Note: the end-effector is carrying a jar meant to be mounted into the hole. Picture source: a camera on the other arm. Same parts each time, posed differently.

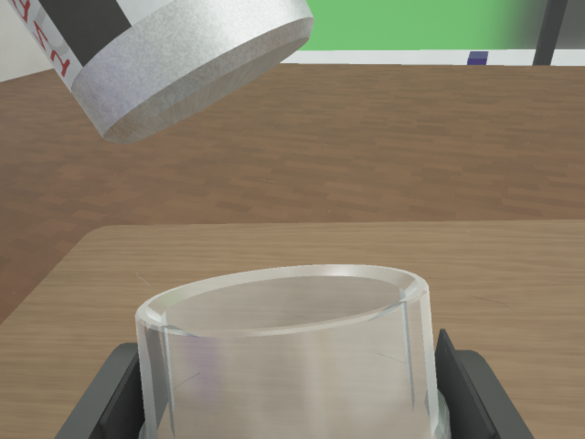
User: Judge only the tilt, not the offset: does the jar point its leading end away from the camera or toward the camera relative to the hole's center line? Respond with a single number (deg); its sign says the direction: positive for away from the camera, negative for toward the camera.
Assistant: 14
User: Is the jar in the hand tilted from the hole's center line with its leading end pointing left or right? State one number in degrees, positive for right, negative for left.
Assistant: 25
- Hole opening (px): (283, 287)
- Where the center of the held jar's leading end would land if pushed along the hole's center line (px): (236, 291)
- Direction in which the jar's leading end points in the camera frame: [0.48, 0.83, 0.28]
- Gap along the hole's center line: 35 mm

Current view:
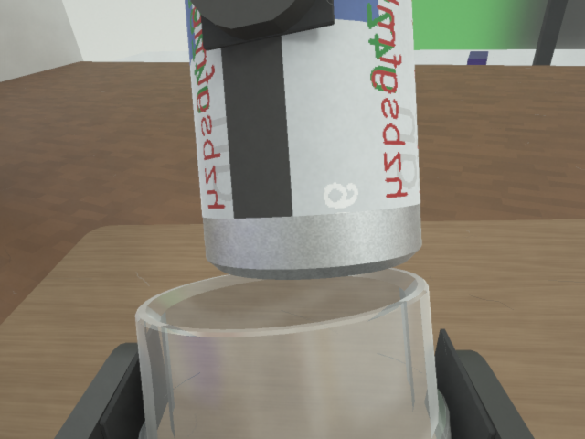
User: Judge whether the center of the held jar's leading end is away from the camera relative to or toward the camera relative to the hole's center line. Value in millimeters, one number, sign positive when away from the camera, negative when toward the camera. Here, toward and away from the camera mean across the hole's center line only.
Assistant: 7
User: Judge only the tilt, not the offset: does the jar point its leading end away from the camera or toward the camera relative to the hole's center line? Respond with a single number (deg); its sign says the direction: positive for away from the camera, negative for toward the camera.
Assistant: 3
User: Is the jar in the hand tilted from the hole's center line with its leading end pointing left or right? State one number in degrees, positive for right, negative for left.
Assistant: -1
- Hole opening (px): (283, 287)
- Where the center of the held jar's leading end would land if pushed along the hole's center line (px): (314, 277)
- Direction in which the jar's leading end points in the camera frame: [0.07, 1.00, 0.07]
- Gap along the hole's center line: 4 mm

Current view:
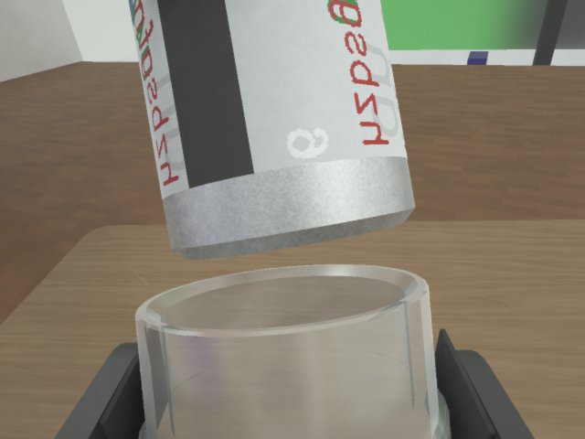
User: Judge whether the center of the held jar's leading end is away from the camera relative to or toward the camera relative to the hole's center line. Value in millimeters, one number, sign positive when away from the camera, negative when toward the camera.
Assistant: -2
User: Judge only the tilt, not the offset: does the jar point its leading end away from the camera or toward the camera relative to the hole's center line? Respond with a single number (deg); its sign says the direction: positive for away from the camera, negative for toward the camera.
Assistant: -1
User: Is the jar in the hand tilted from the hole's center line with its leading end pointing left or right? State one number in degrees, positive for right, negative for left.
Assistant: 5
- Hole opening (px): (283, 287)
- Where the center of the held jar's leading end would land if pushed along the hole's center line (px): (299, 288)
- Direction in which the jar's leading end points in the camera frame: [0.17, 0.99, 0.00]
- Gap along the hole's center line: 8 mm

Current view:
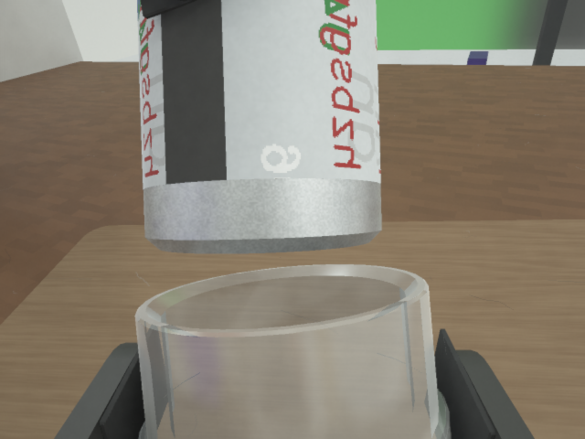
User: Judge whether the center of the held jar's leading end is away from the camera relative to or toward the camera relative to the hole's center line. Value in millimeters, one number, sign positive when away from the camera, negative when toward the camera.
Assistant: 1
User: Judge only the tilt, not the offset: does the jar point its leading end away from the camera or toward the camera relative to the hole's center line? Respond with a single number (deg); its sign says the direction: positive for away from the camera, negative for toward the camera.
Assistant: -1
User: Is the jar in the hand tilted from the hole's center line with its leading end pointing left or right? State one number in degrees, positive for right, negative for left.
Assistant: -4
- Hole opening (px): (283, 287)
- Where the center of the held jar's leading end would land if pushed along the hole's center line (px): (270, 287)
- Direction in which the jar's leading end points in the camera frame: [0.03, 1.00, 0.01]
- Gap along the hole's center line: 8 mm

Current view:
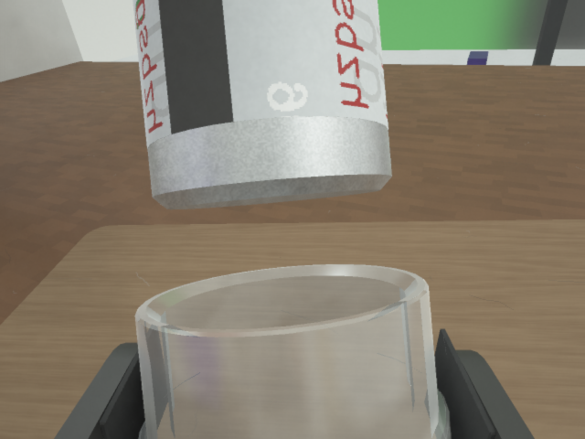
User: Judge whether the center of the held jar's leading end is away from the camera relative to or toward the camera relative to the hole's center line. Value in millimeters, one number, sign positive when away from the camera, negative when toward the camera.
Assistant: 0
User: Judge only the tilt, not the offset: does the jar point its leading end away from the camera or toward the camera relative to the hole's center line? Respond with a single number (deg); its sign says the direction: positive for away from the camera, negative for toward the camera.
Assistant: 0
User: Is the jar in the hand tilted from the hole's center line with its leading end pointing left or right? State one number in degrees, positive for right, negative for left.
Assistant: 0
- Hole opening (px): (283, 287)
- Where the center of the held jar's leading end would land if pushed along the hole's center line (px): (283, 287)
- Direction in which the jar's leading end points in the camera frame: [0.09, 1.00, 0.02]
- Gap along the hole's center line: 15 mm

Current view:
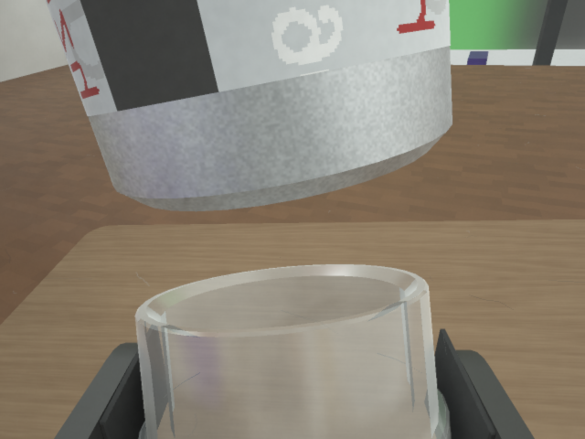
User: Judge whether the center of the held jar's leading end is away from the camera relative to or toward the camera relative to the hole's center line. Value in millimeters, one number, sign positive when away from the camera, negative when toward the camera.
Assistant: -18
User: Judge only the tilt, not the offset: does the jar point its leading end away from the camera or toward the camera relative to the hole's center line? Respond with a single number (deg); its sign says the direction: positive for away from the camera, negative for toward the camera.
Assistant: 19
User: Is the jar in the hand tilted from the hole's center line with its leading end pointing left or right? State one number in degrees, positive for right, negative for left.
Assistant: 6
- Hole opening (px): (283, 287)
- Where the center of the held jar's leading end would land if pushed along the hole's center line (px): (297, 313)
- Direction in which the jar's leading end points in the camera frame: [0.18, 0.92, 0.35]
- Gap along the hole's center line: 20 mm

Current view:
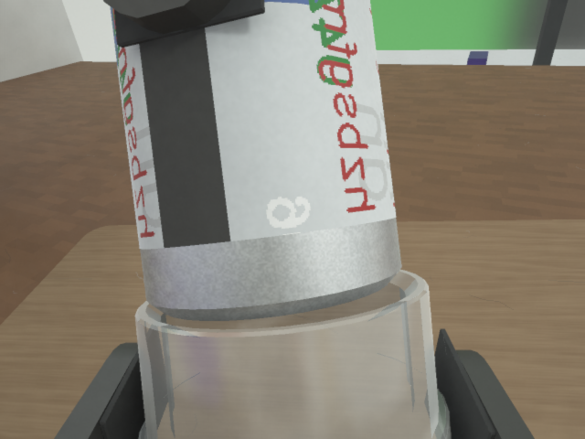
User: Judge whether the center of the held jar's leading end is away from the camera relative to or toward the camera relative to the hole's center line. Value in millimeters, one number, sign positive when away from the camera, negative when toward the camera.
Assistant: -4
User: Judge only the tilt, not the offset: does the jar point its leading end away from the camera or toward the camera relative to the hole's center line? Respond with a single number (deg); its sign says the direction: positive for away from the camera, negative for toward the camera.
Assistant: -1
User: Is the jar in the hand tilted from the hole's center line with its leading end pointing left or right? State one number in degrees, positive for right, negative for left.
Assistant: 2
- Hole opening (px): (283, 287)
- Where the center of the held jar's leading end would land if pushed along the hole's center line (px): (277, 292)
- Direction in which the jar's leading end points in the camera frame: [0.12, 0.99, 0.00]
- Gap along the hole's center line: 1 mm

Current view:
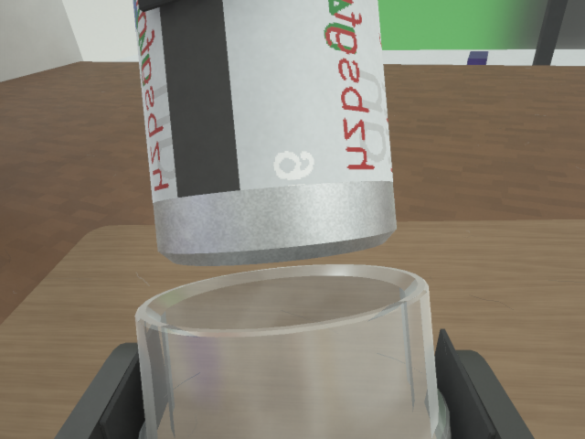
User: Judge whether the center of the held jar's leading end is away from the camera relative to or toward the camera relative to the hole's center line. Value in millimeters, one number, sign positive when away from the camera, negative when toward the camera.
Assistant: 0
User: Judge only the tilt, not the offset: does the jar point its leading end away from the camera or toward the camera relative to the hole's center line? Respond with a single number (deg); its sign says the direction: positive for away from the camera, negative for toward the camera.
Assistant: 0
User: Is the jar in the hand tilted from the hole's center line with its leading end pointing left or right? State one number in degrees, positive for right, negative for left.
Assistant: 0
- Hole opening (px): (283, 287)
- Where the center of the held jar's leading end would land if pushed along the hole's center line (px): (283, 287)
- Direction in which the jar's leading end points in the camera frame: [0.09, 1.00, 0.02]
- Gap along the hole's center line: 7 mm
